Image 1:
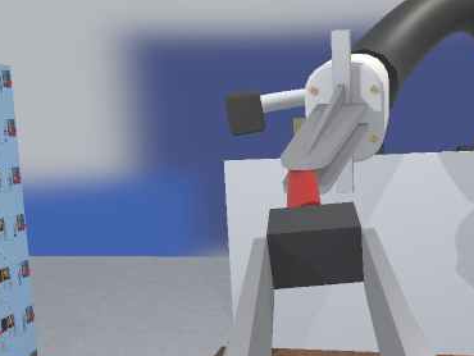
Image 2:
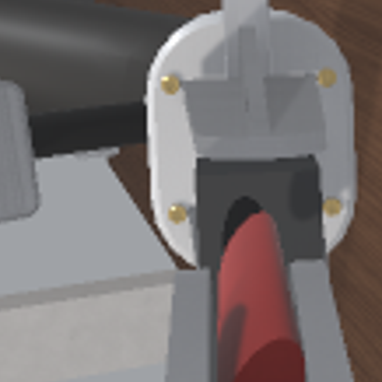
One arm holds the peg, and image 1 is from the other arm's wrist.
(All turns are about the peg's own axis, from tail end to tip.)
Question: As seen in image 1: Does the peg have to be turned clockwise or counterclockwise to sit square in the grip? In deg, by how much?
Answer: 27.5° clockwise
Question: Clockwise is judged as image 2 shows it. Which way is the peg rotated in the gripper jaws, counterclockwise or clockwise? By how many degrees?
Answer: 27.5° clockwise
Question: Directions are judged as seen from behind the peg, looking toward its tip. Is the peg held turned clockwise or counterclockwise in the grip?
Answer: clockwise
